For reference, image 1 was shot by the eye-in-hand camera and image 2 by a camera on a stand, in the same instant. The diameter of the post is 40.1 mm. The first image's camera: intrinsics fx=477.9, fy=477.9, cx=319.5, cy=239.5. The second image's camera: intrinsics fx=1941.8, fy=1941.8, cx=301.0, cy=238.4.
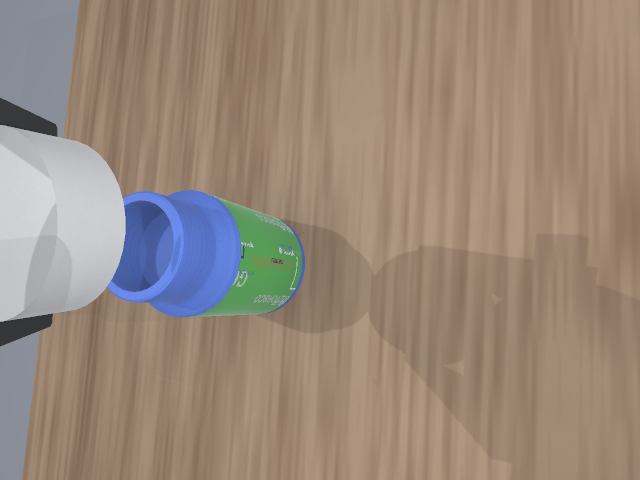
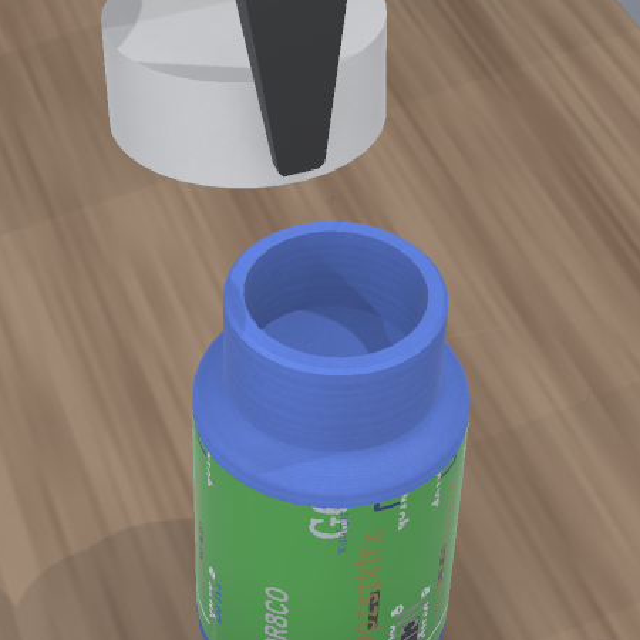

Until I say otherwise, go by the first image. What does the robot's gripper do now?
Tilt the held part's tail end 7.2° up in the image, pivoting on its leading end. Shift the held part 2.4 mm down in the image and 16.7 mm farther from the camera. Then guide it straight on.
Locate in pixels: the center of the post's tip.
(136, 245)
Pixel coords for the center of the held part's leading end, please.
(61, 225)
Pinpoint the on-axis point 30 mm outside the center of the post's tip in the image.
(63, 234)
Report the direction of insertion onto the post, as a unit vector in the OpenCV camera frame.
[0.38, 0.12, 0.92]
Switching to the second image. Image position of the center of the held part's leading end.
(247, 114)
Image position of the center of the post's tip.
(335, 292)
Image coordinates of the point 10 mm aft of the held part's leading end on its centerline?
(245, 59)
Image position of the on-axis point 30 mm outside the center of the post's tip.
(341, 160)
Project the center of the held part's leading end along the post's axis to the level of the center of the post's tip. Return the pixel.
(247, 314)
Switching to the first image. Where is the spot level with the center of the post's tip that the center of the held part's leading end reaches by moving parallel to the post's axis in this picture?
(174, 244)
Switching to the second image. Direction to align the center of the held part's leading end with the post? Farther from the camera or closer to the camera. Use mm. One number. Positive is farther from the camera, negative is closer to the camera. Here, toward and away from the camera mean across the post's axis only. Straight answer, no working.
6.4
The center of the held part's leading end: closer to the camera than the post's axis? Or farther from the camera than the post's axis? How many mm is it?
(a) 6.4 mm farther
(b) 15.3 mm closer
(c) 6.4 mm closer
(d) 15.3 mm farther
c
